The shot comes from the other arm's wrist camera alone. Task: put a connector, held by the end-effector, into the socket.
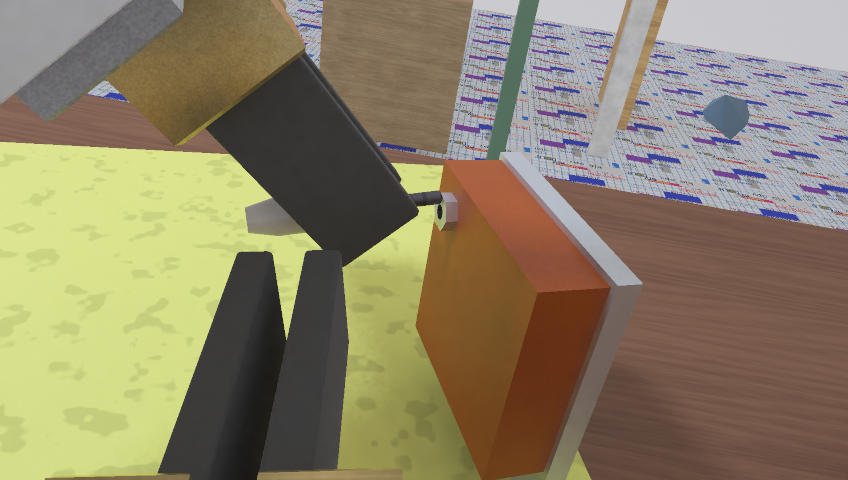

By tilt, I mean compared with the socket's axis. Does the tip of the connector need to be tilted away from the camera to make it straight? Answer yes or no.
yes

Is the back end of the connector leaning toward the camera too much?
No

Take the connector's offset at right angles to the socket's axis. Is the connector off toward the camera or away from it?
toward

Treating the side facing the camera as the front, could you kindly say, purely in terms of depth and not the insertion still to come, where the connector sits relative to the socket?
In front of it

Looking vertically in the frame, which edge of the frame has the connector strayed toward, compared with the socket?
The top edge

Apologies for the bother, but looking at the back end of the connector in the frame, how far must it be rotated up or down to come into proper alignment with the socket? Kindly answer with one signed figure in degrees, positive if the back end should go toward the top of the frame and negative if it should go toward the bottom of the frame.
+6°
